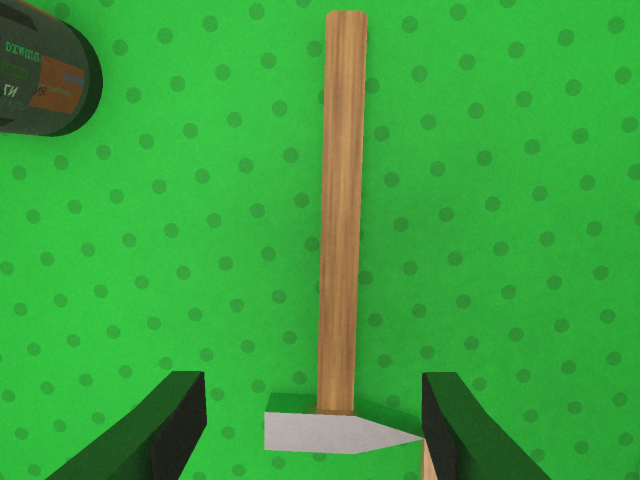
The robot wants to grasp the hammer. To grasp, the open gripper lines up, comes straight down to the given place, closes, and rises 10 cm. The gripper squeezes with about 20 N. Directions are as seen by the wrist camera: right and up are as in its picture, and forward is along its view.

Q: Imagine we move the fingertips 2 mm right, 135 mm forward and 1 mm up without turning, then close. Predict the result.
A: It's held firmly, and lifts cleanly.

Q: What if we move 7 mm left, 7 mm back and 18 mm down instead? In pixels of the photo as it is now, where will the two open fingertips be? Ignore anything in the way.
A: (178, 465) and (404, 468)

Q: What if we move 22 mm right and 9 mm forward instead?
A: (276, 388) and (480, 390)
